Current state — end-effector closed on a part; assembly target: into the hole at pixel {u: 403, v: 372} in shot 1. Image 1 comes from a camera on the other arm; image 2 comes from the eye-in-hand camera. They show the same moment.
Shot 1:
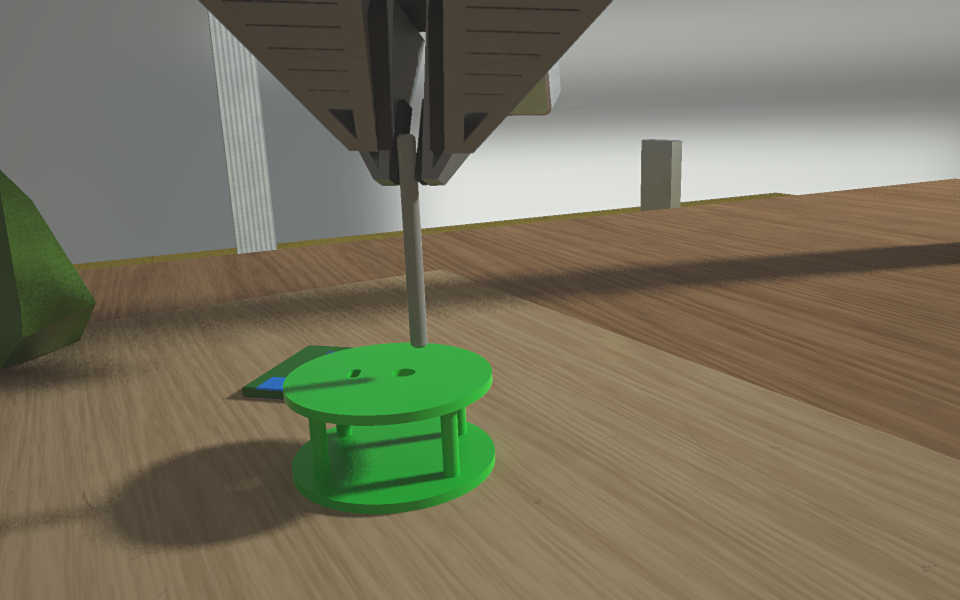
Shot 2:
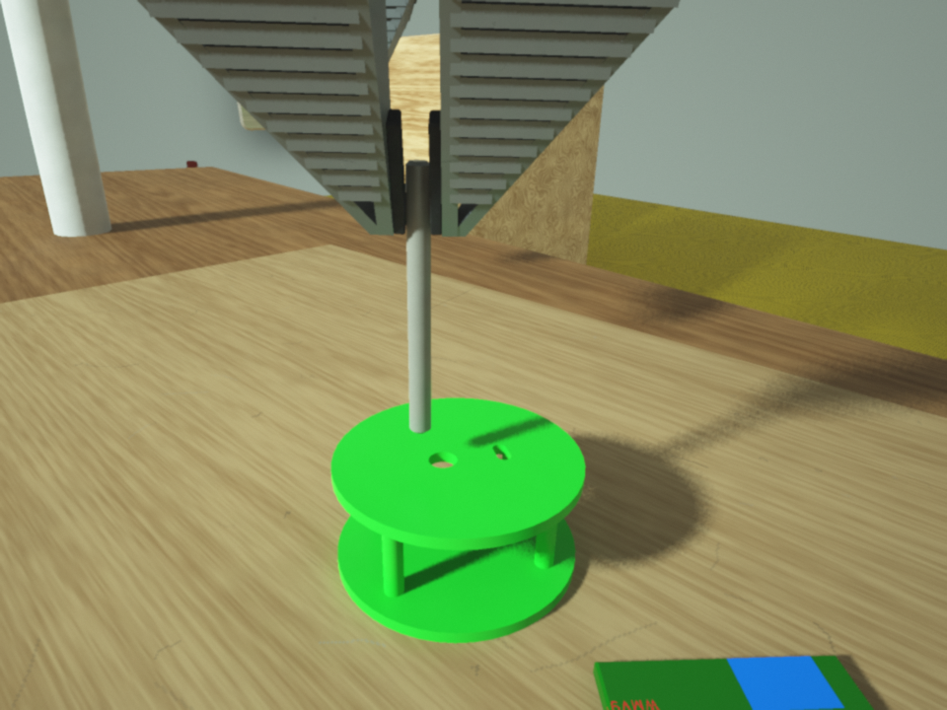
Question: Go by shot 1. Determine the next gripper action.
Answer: Move the part 5 mm left and 2 mm farther from the camera. Then guide it straight in.
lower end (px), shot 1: (419, 346)
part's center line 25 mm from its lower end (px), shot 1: (414, 267)
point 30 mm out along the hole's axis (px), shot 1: (397, 279)
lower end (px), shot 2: (420, 430)
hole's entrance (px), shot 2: (442, 459)
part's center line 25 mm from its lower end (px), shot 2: (419, 336)
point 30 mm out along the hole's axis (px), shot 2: (443, 351)
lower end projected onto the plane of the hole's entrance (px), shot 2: (420, 460)
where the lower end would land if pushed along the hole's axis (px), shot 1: (420, 373)

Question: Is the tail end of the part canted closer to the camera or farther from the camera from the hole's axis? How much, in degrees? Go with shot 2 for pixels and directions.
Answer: 0.0°
